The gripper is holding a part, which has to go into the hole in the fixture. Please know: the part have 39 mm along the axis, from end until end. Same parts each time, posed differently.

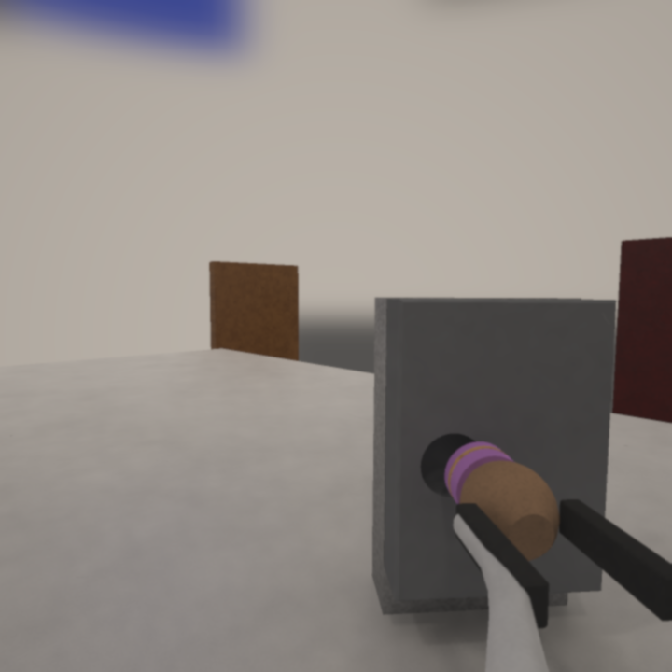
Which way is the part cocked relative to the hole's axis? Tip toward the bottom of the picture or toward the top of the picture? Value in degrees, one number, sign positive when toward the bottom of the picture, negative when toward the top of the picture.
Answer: -2

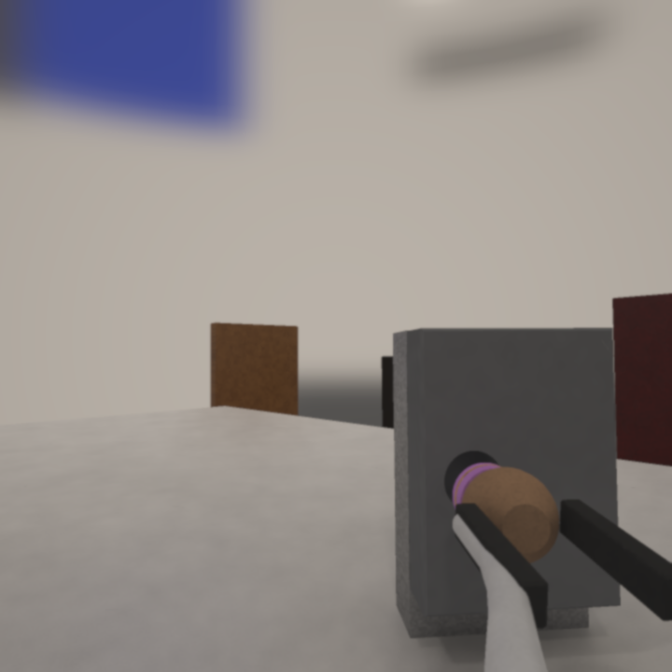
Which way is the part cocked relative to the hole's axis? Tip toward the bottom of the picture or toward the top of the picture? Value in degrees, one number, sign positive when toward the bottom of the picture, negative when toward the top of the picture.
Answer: +5
